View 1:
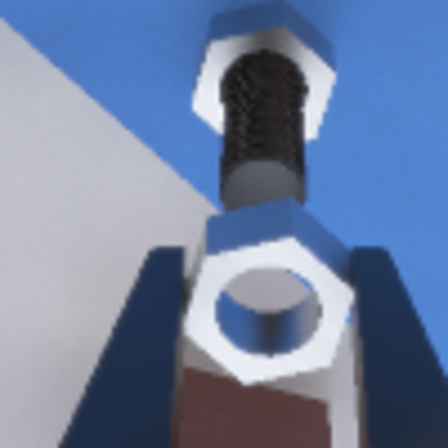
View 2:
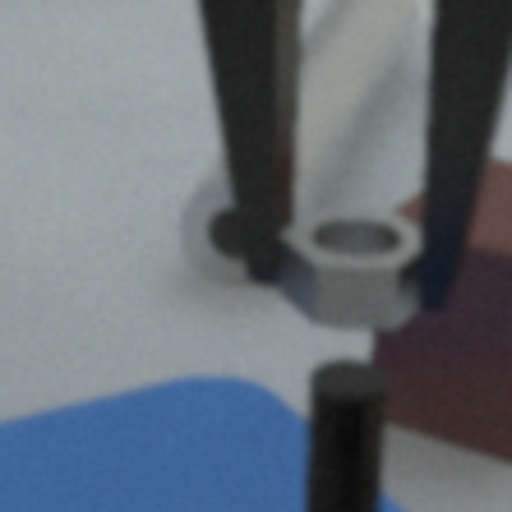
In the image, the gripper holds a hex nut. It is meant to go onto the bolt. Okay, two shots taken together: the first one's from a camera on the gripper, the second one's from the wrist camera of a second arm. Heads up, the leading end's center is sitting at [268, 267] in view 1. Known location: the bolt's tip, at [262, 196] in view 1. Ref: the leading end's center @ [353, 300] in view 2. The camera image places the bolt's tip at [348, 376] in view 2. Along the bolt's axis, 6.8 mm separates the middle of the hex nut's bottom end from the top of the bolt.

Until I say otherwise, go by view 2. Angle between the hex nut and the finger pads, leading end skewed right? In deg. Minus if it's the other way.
0
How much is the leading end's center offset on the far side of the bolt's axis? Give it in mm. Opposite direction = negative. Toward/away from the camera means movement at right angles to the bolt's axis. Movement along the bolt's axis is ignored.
3.1
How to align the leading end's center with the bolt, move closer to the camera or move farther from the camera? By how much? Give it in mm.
Closer, 3.1 mm
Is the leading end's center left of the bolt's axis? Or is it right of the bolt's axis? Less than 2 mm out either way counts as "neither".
neither
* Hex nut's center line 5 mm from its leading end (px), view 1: [268, 299]
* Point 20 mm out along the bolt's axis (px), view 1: [262, 324]
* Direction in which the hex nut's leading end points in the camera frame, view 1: [0.00, -0.37, 0.93]
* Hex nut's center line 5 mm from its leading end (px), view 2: [355, 254]
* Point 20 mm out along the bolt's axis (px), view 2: [356, 189]
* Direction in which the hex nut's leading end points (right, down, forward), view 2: [-0.03, 0.90, 0.44]
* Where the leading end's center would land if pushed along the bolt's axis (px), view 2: [351, 360]
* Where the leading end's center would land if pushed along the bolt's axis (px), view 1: [268, 226]
